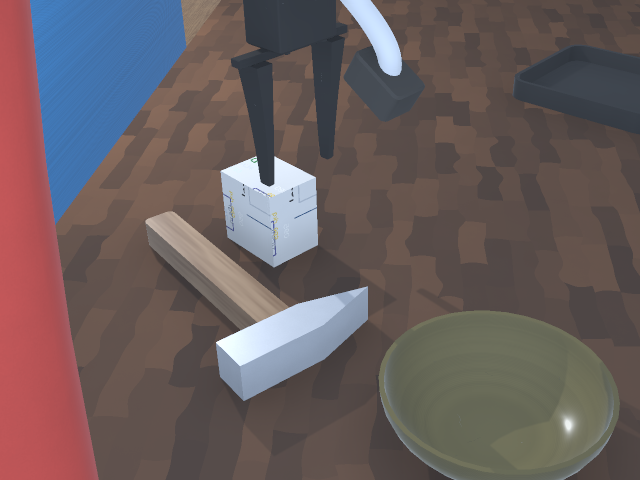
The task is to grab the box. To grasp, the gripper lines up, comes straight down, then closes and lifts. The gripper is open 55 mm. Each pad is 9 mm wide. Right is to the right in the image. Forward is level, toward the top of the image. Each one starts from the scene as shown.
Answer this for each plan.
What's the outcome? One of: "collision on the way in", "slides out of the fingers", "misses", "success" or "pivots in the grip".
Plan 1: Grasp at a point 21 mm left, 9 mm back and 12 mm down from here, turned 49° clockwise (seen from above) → slides out of the fingers
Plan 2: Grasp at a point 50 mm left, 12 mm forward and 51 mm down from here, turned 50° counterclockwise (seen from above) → slides out of the fingers
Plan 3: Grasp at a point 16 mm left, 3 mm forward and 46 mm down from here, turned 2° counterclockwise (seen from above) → success
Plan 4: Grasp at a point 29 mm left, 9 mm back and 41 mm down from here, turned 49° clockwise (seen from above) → collision on the way in
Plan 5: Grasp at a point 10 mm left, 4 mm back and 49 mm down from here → success
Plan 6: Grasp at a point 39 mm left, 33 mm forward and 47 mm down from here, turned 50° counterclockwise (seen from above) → collision on the way in
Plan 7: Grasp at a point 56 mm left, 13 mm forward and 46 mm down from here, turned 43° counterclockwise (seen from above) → slides out of the fingers
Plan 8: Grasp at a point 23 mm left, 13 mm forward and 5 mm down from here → misses
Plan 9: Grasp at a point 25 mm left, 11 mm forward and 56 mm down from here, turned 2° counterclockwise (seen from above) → success
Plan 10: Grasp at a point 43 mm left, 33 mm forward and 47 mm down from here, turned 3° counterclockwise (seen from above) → success
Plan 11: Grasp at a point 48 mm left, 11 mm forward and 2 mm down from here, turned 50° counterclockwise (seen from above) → misses
